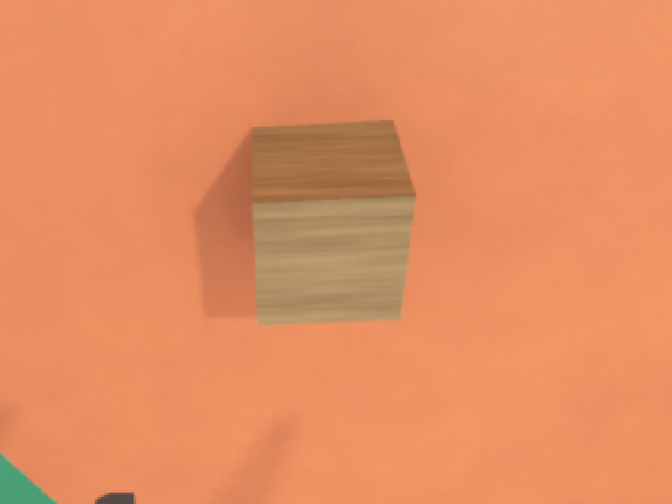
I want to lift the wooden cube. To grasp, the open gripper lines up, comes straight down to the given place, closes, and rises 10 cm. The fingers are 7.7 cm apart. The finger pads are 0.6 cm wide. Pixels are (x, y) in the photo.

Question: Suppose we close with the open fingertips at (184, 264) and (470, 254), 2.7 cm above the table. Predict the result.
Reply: It's held firmly, and lifts cleanly.
